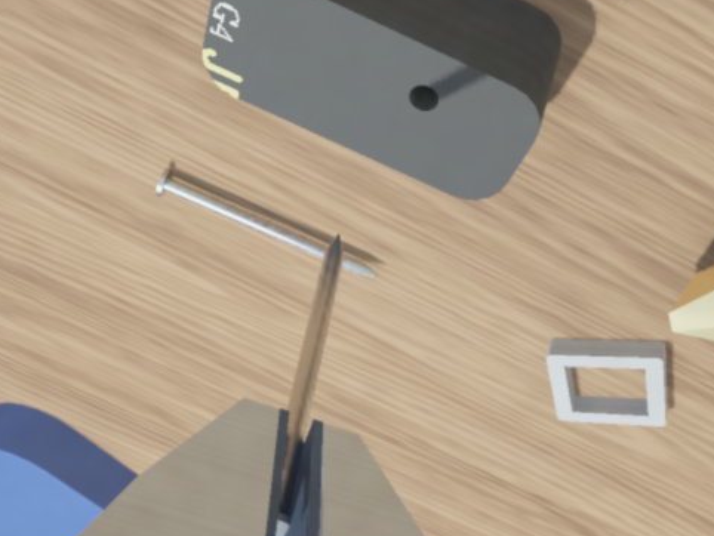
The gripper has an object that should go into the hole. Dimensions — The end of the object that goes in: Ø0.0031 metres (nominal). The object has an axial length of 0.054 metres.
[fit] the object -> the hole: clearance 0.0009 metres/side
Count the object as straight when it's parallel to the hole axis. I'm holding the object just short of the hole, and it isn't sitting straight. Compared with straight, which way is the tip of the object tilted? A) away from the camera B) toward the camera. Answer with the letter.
A
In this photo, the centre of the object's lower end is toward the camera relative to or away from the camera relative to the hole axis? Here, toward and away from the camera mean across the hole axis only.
away
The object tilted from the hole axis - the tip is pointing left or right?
left
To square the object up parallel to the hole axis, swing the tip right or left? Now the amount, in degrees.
6° right
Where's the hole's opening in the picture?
(423,98)
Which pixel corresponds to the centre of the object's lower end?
(338,235)
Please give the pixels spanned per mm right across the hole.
6.2
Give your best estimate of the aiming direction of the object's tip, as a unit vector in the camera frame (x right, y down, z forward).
[0.16, -0.78, 0.60]
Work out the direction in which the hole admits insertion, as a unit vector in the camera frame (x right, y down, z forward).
[0.30, -0.81, 0.50]
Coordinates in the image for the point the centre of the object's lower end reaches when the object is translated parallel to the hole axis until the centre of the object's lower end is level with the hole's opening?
(384,122)
